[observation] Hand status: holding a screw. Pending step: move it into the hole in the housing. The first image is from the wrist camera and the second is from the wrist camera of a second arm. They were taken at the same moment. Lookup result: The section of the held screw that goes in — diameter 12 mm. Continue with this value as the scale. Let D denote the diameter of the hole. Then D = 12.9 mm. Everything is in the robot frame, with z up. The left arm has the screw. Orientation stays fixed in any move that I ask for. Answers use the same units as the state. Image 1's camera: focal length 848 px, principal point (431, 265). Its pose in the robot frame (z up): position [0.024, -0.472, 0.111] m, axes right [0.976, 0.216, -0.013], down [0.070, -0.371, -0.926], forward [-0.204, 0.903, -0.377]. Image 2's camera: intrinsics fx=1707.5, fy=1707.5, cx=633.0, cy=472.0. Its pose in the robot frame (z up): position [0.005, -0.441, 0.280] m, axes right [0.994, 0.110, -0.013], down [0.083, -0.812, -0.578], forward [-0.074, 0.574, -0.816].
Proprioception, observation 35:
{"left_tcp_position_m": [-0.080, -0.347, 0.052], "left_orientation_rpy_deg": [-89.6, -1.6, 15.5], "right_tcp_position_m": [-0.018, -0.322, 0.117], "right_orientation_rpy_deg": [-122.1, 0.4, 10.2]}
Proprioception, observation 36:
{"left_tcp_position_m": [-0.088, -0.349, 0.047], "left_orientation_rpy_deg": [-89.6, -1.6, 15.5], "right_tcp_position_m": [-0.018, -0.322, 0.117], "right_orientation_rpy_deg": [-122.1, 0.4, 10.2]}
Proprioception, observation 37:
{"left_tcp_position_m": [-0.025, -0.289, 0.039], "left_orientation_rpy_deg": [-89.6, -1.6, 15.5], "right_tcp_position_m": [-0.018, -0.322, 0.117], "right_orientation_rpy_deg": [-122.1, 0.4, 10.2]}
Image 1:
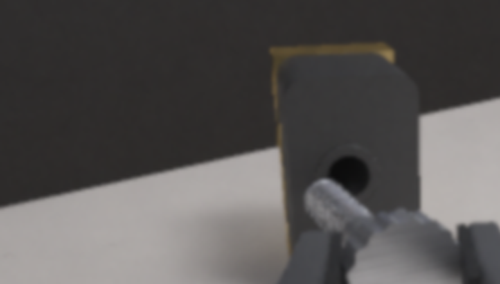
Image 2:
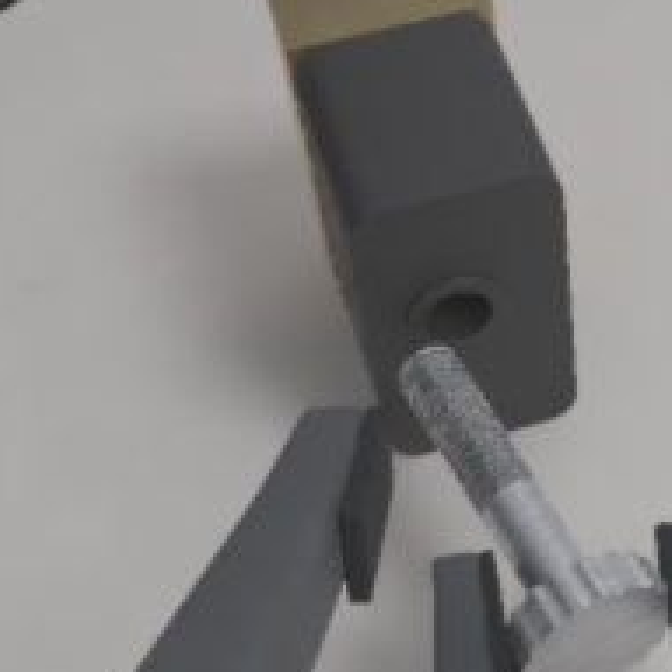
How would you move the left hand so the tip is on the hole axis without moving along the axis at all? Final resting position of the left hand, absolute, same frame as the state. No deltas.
[-0.017, -0.285, 0.044]

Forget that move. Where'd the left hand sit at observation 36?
[-0.088, -0.349, 0.047]

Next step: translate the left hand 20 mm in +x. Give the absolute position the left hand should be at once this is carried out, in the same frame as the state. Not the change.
[-0.005, -0.289, 0.039]
